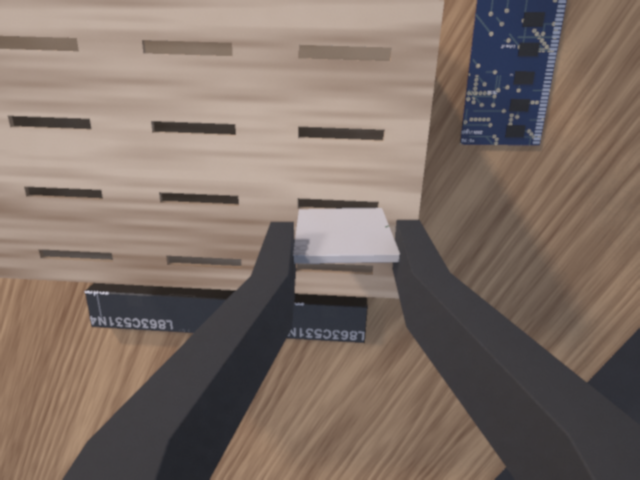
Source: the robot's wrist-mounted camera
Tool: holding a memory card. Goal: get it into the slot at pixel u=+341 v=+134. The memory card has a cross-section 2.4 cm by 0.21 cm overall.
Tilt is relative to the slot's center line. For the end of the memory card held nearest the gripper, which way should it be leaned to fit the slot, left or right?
left
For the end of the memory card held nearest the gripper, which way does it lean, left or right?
right
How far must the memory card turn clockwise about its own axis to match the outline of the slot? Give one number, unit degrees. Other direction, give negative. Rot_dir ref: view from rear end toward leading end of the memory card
2
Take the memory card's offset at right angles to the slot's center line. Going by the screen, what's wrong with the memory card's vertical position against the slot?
It's low
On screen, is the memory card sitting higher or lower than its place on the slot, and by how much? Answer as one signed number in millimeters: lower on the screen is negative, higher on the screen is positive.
-20.6 mm
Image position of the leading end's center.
[340, 211]
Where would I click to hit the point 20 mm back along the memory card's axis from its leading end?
[343, 238]
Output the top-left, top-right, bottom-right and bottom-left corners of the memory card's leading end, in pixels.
[299, 209], [381, 207], [381, 214], [299, 215]
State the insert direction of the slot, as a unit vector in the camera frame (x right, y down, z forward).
[0.05, -0.38, 0.92]
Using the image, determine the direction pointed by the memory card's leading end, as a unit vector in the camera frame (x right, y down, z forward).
[0.00, -0.39, 0.92]
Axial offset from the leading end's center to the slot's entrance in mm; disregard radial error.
Can't tell exactly from nearly end-on: probably 0 to 14 mm. A side view would help.
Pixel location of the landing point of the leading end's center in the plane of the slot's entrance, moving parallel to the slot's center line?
[340, 201]
